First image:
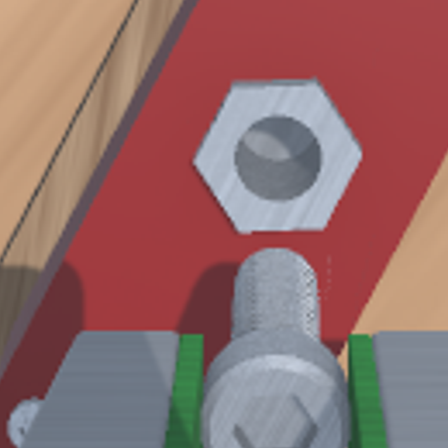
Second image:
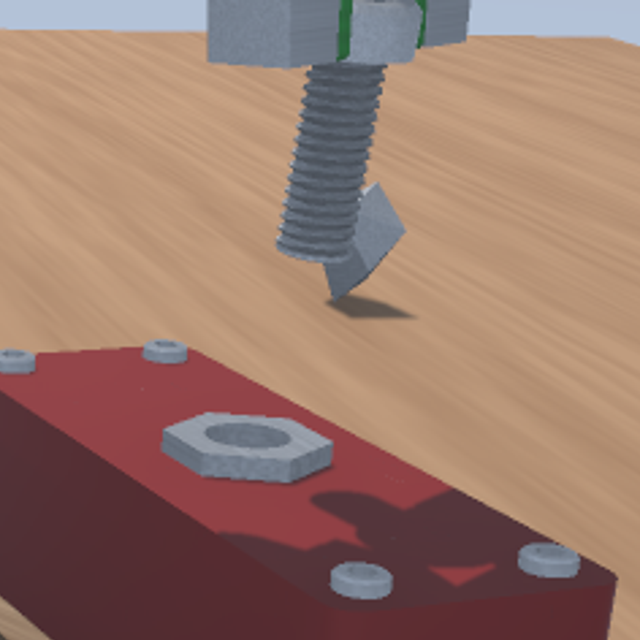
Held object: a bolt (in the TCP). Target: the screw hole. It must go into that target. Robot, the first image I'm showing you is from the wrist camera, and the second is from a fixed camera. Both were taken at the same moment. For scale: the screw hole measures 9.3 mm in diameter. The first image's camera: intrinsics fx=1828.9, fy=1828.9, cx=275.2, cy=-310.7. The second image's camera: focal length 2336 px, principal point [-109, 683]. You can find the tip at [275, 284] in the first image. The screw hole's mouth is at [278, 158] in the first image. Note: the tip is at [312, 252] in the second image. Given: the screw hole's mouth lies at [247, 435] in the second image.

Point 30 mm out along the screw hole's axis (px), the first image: [278, 262]
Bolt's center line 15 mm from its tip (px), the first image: [275, 364]
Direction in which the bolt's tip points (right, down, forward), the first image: [0.00, -0.14, 0.99]
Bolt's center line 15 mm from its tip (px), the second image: [340, 104]
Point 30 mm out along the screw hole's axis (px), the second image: [275, 151]
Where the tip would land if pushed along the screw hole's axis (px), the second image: [291, 447]
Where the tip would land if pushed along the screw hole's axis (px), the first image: [275, 210]

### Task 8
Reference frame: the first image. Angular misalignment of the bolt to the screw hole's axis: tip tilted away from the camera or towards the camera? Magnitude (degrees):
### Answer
5° towards

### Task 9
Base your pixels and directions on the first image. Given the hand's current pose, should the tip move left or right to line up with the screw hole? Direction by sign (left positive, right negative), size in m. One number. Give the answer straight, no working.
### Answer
0.000

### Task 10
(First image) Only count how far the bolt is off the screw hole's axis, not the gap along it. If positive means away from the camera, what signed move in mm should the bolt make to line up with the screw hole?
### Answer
-6 mm

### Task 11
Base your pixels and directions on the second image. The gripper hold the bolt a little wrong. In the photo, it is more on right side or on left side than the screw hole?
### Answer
Right side

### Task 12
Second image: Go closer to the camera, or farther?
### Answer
Farther.

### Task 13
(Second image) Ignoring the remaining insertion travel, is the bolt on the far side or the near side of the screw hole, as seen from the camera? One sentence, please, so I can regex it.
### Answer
It is on the near side.
